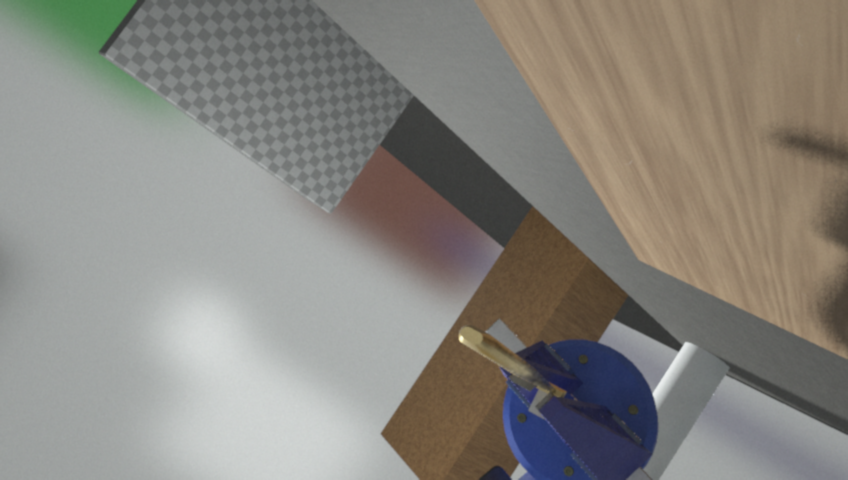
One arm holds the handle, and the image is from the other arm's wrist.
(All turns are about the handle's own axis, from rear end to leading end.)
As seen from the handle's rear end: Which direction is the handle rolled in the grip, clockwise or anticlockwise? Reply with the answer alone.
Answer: clockwise
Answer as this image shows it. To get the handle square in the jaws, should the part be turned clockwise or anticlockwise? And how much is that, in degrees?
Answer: clockwise, 19°
